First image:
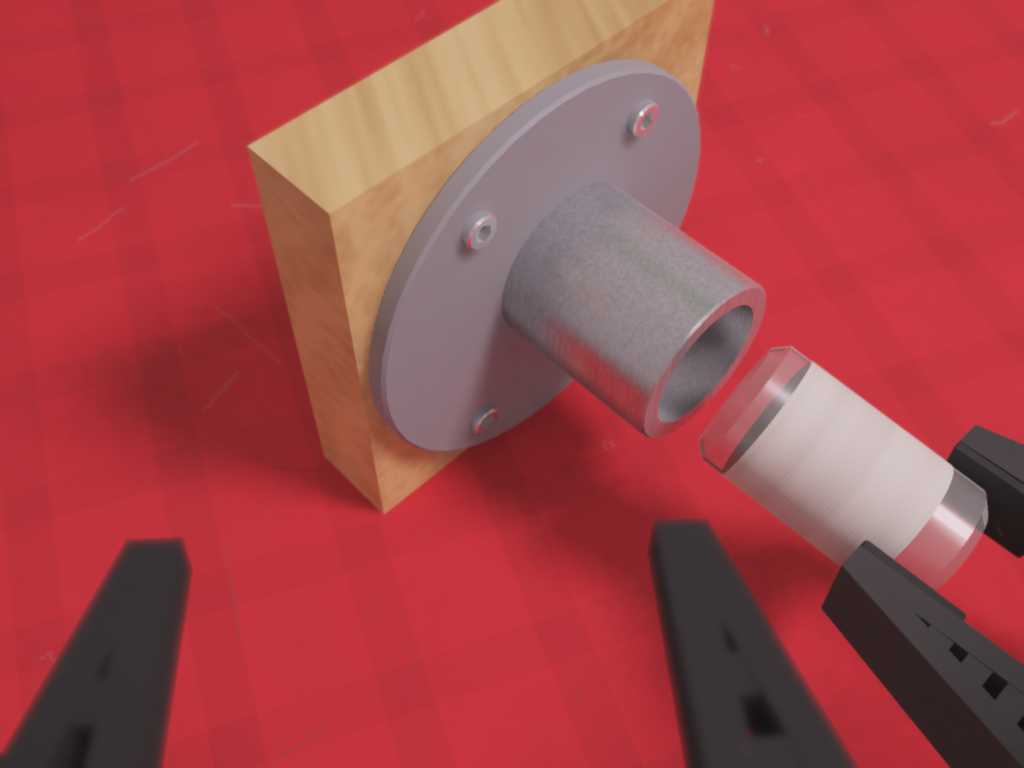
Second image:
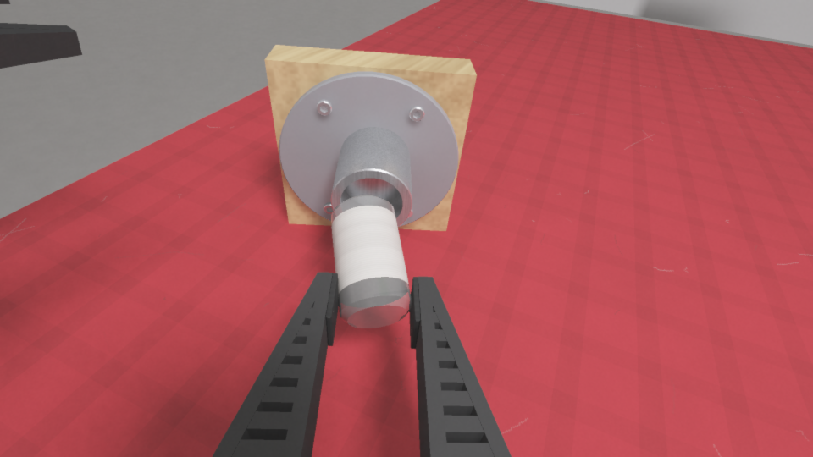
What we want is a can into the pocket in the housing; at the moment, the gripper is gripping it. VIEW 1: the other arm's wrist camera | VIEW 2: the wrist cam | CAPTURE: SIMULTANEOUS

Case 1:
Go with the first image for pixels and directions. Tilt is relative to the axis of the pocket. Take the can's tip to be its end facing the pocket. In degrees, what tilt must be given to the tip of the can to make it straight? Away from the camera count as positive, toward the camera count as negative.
+19°
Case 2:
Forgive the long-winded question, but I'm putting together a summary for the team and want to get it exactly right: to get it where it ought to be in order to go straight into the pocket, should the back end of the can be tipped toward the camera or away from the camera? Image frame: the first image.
Toward
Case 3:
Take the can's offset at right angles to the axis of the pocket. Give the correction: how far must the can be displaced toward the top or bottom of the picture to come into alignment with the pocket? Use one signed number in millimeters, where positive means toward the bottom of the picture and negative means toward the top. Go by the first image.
-1.0 mm
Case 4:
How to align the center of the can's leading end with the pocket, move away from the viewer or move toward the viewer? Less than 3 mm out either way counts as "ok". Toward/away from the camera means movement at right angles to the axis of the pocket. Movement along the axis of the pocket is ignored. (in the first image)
Away
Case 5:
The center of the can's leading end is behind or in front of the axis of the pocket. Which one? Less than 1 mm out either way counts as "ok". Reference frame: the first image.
In front
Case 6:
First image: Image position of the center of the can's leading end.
(734, 394)
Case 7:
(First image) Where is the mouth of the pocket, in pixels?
(706, 365)
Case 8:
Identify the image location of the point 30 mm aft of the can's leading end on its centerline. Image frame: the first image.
(897, 517)
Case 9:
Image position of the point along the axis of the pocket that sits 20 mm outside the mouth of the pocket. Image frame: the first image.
(808, 441)
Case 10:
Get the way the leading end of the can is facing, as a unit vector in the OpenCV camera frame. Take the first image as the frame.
[-0.78, -0.61, 0.12]
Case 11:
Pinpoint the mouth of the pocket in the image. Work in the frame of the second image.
(371, 204)
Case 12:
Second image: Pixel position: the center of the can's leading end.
(362, 211)
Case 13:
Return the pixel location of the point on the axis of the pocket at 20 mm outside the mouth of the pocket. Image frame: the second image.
(368, 241)
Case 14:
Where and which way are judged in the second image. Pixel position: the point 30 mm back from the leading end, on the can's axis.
(373, 290)
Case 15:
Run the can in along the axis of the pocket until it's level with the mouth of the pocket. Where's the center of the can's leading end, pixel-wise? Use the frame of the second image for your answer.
(363, 198)
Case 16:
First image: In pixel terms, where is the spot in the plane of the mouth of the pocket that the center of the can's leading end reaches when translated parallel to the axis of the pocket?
(696, 365)
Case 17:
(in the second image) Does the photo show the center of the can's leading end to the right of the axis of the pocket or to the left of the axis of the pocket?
Left
